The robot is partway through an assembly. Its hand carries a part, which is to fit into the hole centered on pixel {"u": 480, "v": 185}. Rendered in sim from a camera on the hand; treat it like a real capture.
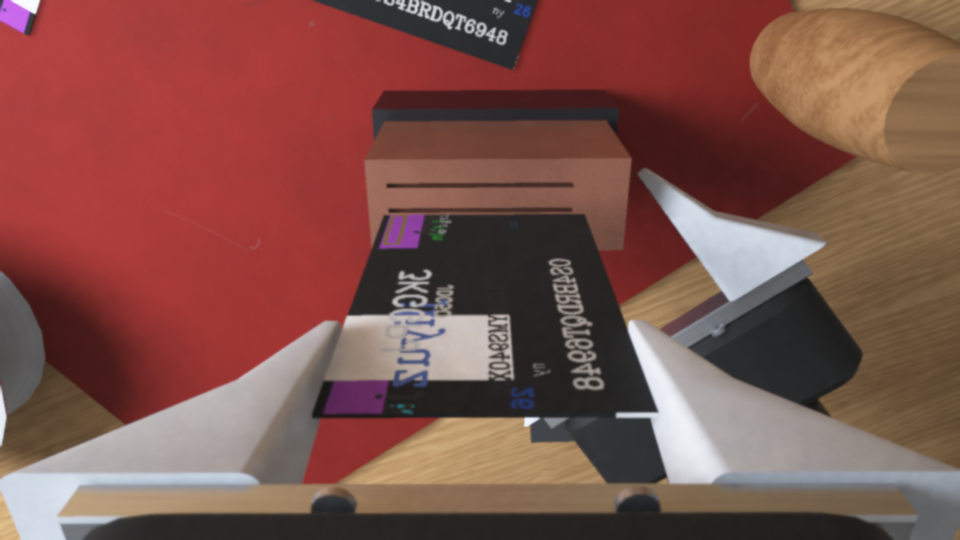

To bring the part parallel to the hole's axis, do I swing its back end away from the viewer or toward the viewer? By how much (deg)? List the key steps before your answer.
Tip at (484, 215)
50 mm back along its center line: (484, 305)
If it were straight, that would be at (484, 306)
The difference has a component of 1.4 px toward the viewer
At about 4.31 px/mm, that's 1.4 / 4.31 = 0.3 mm
Its back end leans asin(0.3 / 50) = 0° that way
Answer: 0 deg

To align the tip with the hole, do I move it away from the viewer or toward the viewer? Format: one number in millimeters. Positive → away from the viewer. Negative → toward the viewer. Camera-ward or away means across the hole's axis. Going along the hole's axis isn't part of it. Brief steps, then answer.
Tip at (484, 215), hole at (480, 185)
Gap along the axis ≈ 16.9 mm
Pushed straight in, it lands at (484, 194)
Its miss has a component of 8.9 px away from the viewer
Scale that way ≈ 3.27 px/mm
Offset = 8.9 / 3.27 = 2.7 mm
Answer: -2.7

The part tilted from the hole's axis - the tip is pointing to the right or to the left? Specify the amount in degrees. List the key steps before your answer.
Tip at (484, 215)
50 mm back along its center line: (484, 305)
If it were straight, that would be at (484, 306)
The difference has a component of 0.0 px to the left
At about 4.92 px/mm, that's 0.0 / 4.92 = 0.0 mm
Its back end leans asin(0.0 / 50) = 0° that way
Answer: 0 deg

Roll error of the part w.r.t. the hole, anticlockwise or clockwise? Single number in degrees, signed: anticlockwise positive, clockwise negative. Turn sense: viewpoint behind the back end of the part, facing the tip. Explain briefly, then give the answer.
Across its tip, its midline runs from (389, 216) to (579, 215)
Matched to the hole, that would run from (389, 216) to (579, 215)
So it's rolled about 0°
Answer: 0

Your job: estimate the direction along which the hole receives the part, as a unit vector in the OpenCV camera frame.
[0.00, -0.44, 0.90]

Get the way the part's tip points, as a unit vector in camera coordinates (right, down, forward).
[0.00, -0.43, 0.90]
